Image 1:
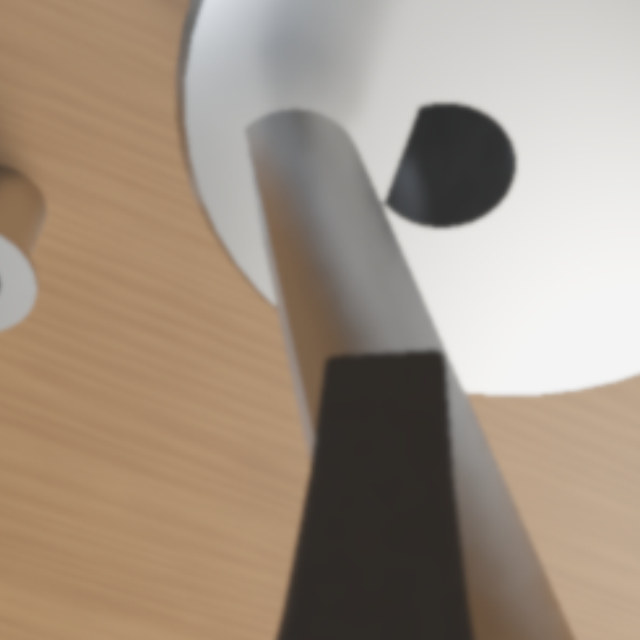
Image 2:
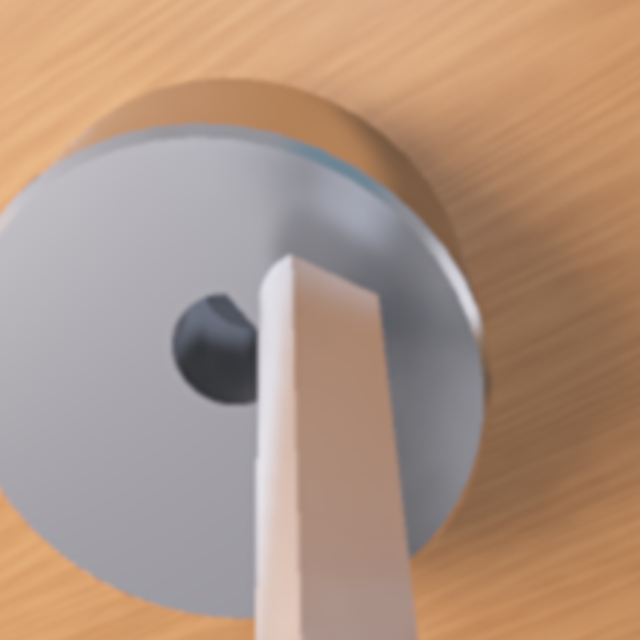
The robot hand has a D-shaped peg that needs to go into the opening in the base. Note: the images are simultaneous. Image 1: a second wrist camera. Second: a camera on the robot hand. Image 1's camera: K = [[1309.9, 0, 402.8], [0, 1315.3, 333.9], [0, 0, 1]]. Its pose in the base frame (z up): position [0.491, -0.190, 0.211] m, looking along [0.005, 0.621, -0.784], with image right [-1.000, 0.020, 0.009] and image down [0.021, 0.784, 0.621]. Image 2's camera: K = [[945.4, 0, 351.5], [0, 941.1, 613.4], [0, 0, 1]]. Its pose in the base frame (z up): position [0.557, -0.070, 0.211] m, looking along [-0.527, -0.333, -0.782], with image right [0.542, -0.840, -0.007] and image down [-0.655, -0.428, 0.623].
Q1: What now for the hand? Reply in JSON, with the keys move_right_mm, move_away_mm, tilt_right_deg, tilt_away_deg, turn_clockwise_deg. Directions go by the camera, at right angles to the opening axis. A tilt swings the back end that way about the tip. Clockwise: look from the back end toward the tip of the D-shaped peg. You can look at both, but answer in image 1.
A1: {"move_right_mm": 21.3, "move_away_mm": 5.6, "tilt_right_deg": -9, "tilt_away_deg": 11, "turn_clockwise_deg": 22}
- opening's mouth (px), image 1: [443, 167]
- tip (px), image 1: [293, 177]
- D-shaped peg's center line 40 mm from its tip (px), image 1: [331, 305]
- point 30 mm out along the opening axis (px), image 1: [451, 288]
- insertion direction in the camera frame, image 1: [-0.01, -0.62, 0.78]
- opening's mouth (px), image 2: [231, 351]
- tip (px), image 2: [319, 302]
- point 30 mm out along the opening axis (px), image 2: [210, 427]
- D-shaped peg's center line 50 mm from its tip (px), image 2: [331, 524]
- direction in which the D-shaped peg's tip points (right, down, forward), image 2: [-0.05, -0.79, 0.61]
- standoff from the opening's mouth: 12.8 mm
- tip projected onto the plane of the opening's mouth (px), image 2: [321, 275]
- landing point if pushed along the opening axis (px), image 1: [298, 130]
